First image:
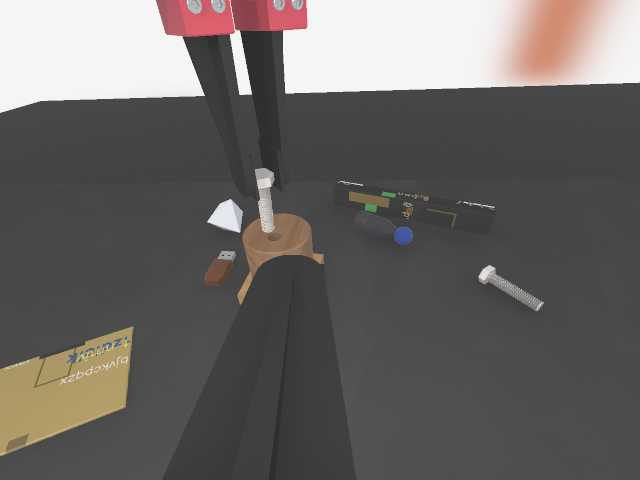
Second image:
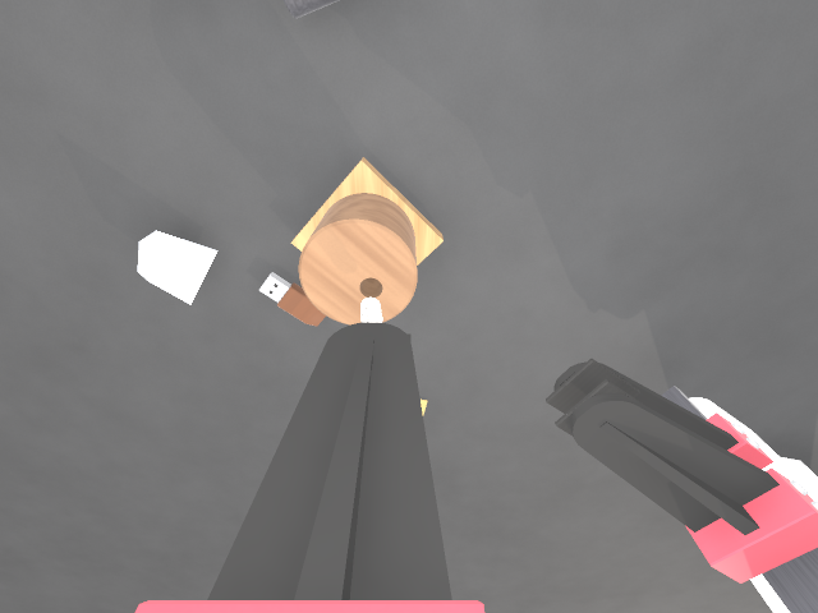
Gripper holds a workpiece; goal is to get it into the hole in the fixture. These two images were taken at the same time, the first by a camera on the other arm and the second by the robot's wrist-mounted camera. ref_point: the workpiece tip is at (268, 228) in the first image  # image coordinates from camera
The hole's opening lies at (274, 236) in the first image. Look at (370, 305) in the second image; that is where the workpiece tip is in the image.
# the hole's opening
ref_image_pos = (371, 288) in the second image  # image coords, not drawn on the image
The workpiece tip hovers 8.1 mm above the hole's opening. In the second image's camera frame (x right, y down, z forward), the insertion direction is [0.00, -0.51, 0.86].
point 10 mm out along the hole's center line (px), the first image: (272, 224)
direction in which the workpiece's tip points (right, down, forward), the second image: [-0.13, -0.52, 0.84]
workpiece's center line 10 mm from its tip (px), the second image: (371, 319)
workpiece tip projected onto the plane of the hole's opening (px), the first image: (270, 238)
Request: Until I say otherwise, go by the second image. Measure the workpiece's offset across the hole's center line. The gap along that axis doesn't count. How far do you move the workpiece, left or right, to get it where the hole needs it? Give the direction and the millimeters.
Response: 0.8 mm left
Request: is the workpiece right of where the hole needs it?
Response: yes
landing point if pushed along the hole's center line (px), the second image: (372, 295)
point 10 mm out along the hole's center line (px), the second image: (368, 300)
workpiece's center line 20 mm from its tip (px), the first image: (264, 203)
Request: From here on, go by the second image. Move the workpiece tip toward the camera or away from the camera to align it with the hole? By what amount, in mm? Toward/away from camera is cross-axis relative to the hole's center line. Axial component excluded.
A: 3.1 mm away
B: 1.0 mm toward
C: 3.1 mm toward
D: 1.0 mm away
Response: C
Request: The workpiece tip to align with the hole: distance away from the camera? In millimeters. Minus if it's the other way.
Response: -3.1
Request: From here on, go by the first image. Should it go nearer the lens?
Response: No
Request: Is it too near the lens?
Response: Yes
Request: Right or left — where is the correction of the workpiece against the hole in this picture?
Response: Right
